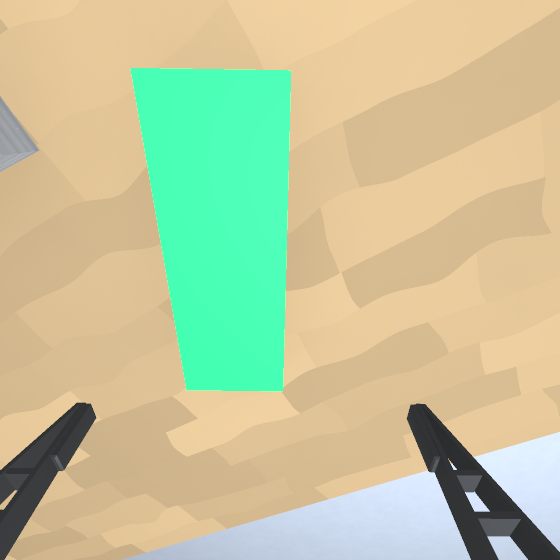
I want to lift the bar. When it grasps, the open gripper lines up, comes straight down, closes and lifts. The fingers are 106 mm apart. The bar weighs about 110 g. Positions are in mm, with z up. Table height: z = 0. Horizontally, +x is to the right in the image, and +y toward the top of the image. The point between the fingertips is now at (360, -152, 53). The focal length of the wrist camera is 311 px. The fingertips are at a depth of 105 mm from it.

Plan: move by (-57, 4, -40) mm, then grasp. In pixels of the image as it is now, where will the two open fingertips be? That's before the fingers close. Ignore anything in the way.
(13, 328) and (250, 329)

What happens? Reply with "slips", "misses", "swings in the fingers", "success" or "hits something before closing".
hits something before closing

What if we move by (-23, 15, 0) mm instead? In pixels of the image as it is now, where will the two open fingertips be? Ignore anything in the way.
(7, 376) and (343, 377)

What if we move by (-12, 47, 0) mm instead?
(0, 288) and (395, 289)
